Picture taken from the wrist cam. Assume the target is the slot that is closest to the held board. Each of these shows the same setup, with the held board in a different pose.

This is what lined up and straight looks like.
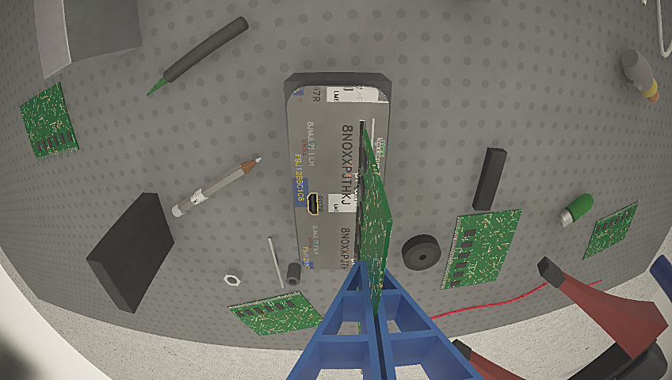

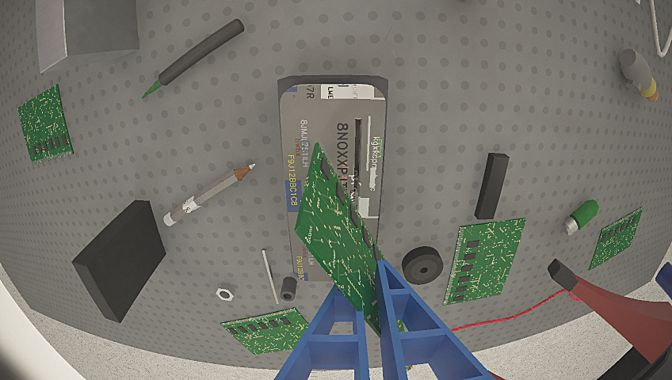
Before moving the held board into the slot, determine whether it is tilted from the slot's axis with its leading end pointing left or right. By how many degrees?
right, 1°
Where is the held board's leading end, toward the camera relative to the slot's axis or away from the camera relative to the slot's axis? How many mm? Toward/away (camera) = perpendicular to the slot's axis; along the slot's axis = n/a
away, 5 mm
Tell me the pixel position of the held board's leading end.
(360,218)
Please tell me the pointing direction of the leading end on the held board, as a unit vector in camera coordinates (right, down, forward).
[0.01, -0.48, 0.88]

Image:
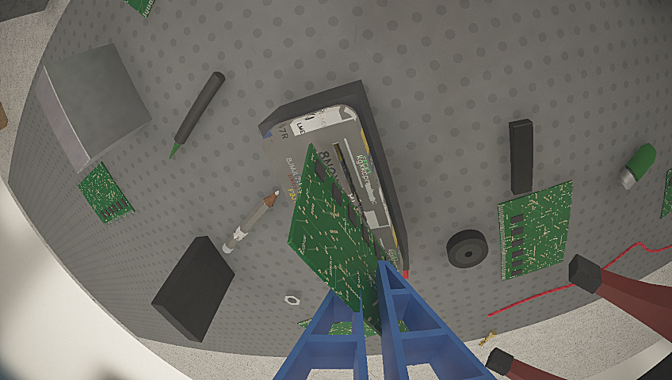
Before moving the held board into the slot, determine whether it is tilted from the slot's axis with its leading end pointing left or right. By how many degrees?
left, 9°
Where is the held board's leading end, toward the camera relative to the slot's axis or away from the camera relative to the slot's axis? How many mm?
toward, 6 mm
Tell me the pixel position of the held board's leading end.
(360,215)
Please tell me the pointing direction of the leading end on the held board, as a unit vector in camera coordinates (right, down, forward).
[0.00, -0.52, 0.86]

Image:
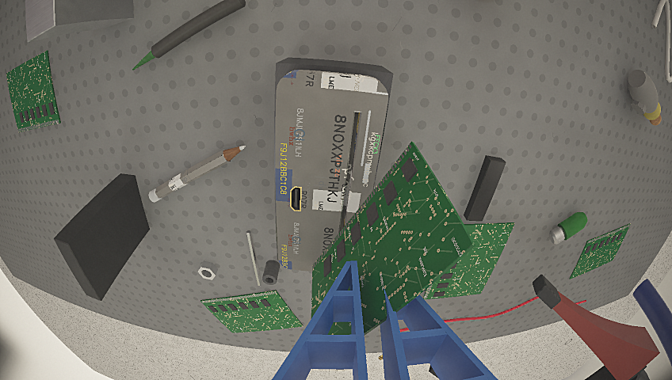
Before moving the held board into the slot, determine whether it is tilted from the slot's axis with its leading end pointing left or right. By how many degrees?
left, 2°
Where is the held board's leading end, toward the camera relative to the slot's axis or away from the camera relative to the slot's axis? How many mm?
away, 6 mm
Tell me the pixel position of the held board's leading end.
(356,213)
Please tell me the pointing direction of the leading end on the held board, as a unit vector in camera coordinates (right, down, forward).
[-0.03, -0.56, 0.83]
